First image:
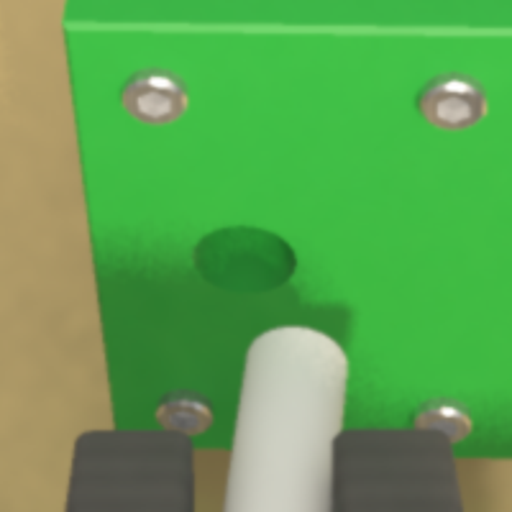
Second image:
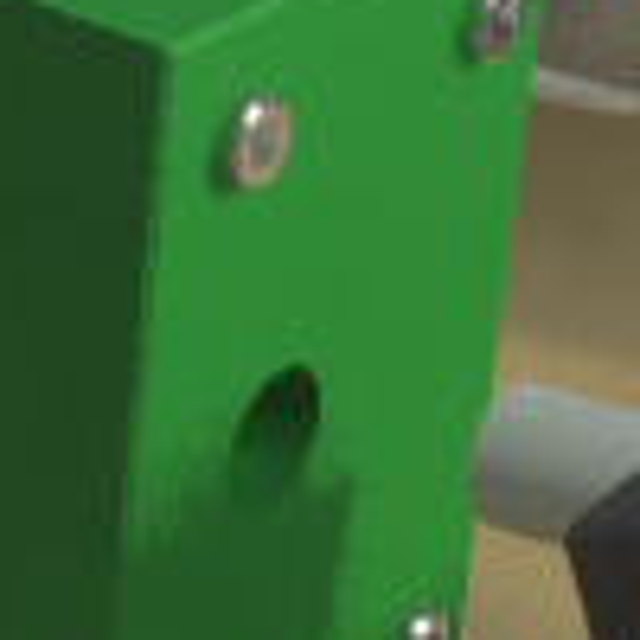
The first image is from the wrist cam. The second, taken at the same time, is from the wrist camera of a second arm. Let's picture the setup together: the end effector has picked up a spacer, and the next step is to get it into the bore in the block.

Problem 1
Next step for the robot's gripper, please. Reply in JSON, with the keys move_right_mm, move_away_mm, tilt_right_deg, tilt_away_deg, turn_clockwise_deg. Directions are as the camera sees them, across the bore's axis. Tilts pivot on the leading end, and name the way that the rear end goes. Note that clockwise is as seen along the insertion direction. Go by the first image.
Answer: {"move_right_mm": -3.8, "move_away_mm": 1.7, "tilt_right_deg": 4, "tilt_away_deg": 8, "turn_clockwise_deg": 0}
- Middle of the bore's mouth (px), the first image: (244, 260)
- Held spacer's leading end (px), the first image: (297, 364)
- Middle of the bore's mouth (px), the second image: (273, 441)
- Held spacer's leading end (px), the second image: (511, 455)
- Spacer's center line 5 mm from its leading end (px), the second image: (608, 483)
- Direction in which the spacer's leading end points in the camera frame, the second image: [-0.84, -0.19, 0.52]
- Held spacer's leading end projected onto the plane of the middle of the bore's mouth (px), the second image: (328, 381)
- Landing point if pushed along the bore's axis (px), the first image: (302, 247)
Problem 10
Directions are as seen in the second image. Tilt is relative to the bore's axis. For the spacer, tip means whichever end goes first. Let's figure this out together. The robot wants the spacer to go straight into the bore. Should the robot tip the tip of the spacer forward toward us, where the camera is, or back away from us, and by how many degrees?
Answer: Forward toward us, 7 degrees.
